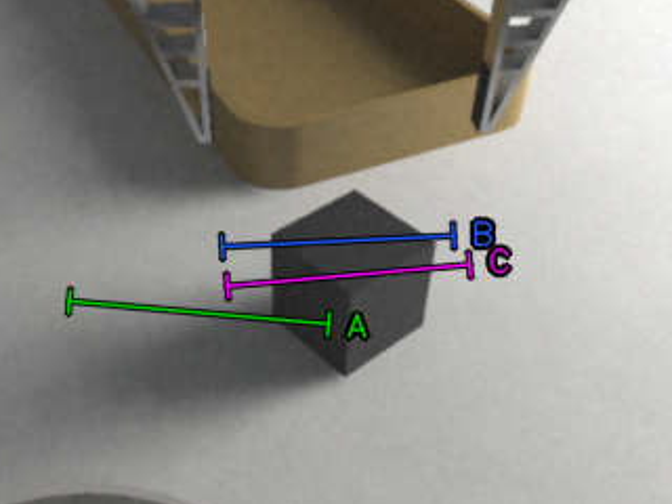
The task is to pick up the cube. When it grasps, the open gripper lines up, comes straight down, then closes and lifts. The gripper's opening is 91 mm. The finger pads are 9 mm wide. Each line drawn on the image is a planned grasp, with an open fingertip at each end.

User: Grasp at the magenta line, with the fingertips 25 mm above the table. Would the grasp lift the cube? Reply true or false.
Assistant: true
